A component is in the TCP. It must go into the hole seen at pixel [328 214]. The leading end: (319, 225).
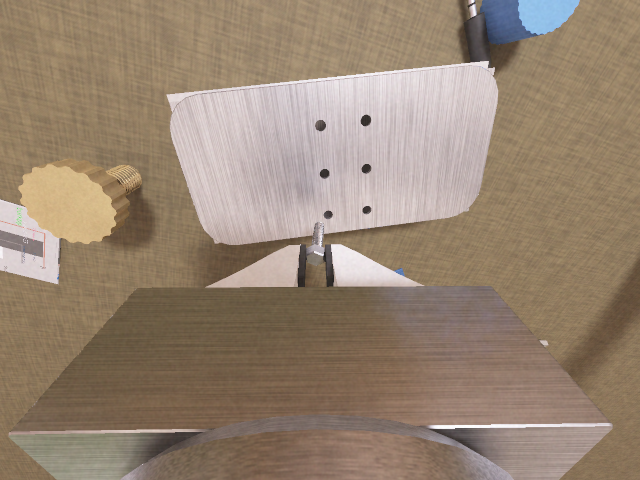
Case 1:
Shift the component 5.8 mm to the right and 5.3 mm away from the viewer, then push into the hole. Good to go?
Not yet. Tilt the component's rear end 13° to the right and 10° toward the viewer, pivoting on its leading end. Then make that move, and slide it straight in.
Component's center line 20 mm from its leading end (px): (315, 254)
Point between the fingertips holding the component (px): (315, 250)
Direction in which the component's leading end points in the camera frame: [0.08, -0.66, 0.75]
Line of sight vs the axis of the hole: 24°
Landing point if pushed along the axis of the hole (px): (315, 209)
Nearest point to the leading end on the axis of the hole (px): (333, 231)
